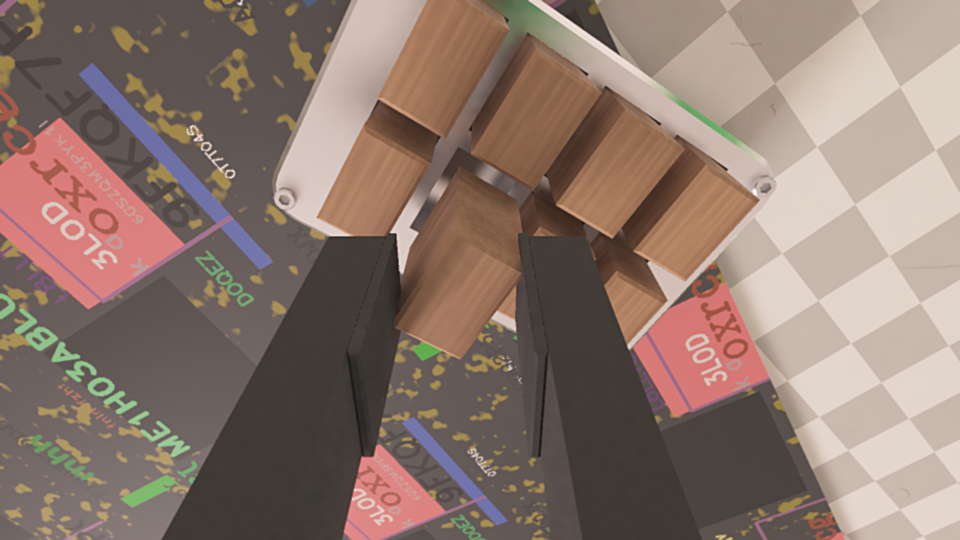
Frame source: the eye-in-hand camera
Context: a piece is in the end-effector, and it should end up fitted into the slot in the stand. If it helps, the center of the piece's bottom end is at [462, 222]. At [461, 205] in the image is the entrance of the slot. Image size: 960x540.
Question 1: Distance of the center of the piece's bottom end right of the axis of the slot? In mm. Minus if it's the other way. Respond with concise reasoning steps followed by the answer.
Leading end at [462, 222], slot at [461, 205]
Gap along the axis ≈ 10.4 mm
Pushed straight in, it lands at [463, 206]
Its miss has a component of 2.0 px right
Scale that way ≈ 3.82 px/mm
Offset = 2.0 / 3.82 = 0.5 mm
Final answer: +0.5
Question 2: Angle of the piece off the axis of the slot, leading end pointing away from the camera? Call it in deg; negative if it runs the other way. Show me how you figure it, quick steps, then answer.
If it were straight, the piece would be seen about 24° from end-on
It's seen about 24° from end-on
Its tail end leans 24 - 24 = 0°
Final answer: 0
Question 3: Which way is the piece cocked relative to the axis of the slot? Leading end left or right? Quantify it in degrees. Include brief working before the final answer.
Leading end at [462, 222]
30 mm back along its center line: [458, 284]
If it were straight, that would be at [458, 284]
The difference has a component of 0.1 px right
At about 5.05 px/mm, that's 0.1 / 5.05 = 0.0 mm
Its tail end leans asin(0.0 / 30) = 0° that way
Final answer: 0 deg
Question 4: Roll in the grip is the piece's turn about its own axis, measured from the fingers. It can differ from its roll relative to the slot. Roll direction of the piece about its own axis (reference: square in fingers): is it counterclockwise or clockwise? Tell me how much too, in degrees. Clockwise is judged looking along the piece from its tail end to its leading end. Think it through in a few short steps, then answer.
Across its leading end, its midline runs from [437, 208] to [486, 236]
Square in the fingers, that would run from [433, 222] to [490, 222]
So it's rolled about 32° clockwise
Final answer: clockwise, 32 deg
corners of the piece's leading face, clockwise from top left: [461, 170], [511, 199], [463, 270], [415, 244]
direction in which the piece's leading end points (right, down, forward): [0.00, -0.49, 0.87]
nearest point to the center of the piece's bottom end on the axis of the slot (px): [460, 221]
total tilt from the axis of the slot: 0 deg
